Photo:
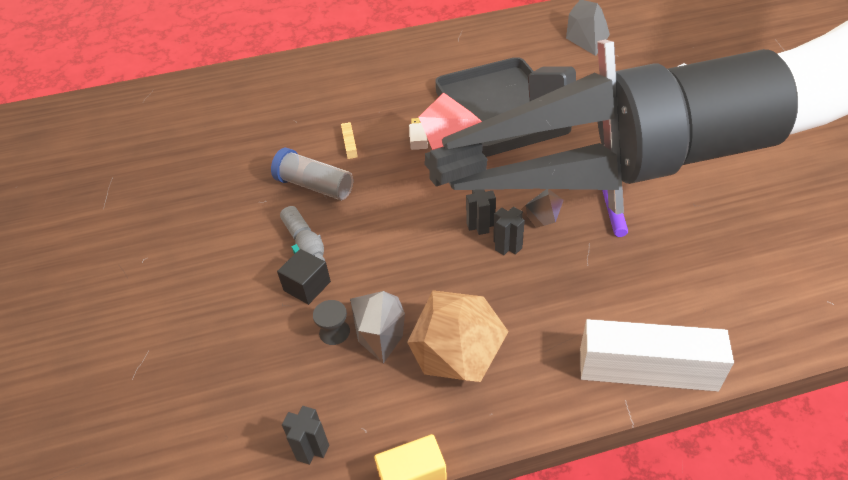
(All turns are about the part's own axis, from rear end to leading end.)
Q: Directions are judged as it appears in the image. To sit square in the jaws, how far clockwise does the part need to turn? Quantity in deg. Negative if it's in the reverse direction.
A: -24

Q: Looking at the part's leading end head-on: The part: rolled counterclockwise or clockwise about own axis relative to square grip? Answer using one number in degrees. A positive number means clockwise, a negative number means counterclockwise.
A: +24

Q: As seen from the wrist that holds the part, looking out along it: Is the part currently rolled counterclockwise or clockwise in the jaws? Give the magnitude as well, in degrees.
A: Counterclockwise, 24°
